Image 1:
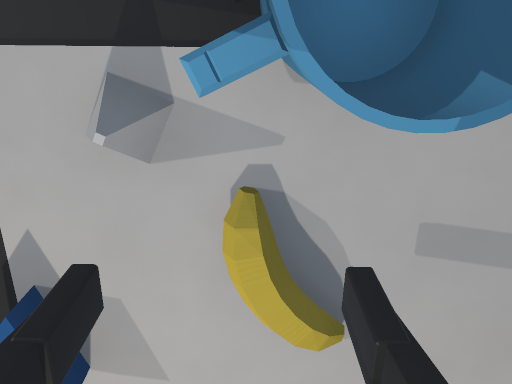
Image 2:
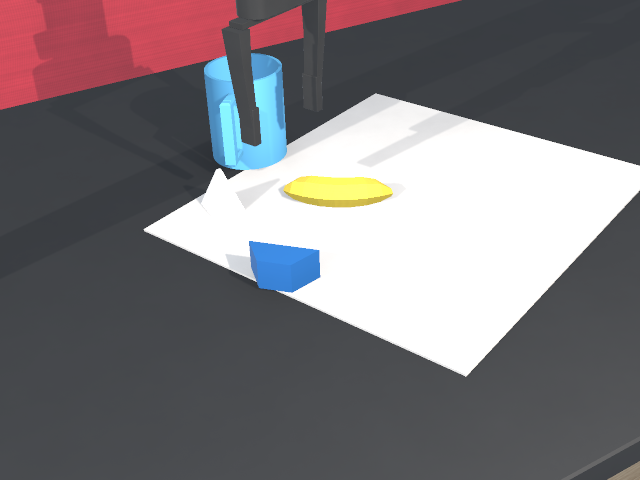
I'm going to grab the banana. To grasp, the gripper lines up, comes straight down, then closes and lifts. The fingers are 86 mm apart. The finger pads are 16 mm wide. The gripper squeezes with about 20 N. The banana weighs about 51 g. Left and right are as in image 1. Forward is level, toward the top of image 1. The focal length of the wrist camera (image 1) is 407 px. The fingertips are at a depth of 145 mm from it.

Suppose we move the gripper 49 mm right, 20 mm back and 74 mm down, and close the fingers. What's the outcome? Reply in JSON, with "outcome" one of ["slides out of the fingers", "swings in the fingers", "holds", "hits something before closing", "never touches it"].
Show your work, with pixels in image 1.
Open fingertips: (243, 240) and (401, 241)
Their height above the table: 10 mm
Way in: a finger hits the banana at (240, 269).
Answer: {"outcome": "hits something before closing"}

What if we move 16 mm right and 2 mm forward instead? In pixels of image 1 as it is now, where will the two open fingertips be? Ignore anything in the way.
(144, 281) and (387, 284)

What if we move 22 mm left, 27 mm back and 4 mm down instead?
(57, 340) and (279, 342)

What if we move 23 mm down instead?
(121, 254) and (331, 256)

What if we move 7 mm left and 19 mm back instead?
(88, 330) and (319, 332)

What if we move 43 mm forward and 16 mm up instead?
(61, 187) and (366, 191)

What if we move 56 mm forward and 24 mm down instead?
(104, 118) and (341, 121)
